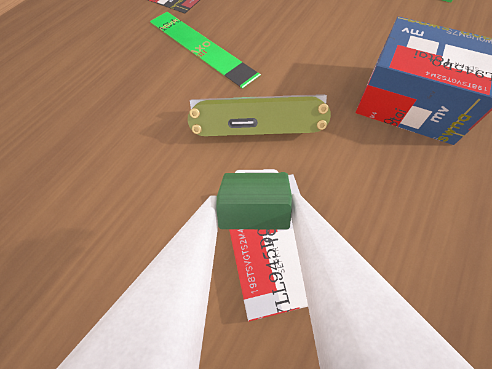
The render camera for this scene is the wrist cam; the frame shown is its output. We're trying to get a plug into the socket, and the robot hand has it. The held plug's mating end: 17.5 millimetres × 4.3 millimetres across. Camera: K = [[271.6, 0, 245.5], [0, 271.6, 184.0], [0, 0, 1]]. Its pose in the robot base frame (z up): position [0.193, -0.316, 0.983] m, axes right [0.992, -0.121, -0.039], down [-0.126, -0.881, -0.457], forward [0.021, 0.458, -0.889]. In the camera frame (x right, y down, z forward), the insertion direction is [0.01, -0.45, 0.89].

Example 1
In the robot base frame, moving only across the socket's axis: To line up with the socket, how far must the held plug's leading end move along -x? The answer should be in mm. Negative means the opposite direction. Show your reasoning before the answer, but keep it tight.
Move right ≈ -7.4 mm, along [0.99, -0.13, -0.03]
Move toward the bottom of the picture ≈ -1.7 mm, along [-0.10, -0.58, -0.81]
x: -7.4 × 0.99 + -1.7 × -0.1 = -7.2 mm
Answer: 7.2
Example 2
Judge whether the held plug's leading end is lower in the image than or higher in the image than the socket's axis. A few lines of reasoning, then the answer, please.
Tip at (256, 174), socket at (242, 123)
Gap along the axis ≈ 77.5 mm
Pushed straight in, it lands at (254, 125)
Its miss has a component of 2.6 px toward the bottom of the picture
Scale that way ≈ 1.51 px/mm
Offset = 2.6 / 1.51 = 1.7 mm
Answer: lower
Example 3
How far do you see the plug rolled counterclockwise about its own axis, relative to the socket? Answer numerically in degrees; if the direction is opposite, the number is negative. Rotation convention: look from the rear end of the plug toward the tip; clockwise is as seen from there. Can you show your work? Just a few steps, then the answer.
Across its tip, its midline runs from (235, 174) to (278, 174)
Matched to the socket, that would run from (235, 174) to (278, 174)
So it's rolled about 0°
Answer: 0
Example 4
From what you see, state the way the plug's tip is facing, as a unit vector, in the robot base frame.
[0.14, 0.80, -0.59]
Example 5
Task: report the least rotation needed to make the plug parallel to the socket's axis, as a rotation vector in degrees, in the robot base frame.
[0, 2, 2]
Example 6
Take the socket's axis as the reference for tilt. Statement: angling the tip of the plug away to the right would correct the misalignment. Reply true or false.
false
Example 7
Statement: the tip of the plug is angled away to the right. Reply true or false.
true
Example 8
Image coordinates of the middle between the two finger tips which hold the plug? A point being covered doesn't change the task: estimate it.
(254, 203)
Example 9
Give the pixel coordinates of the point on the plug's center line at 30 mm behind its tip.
(253, 215)
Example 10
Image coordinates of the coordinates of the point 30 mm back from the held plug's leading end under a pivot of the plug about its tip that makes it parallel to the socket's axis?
(258, 215)
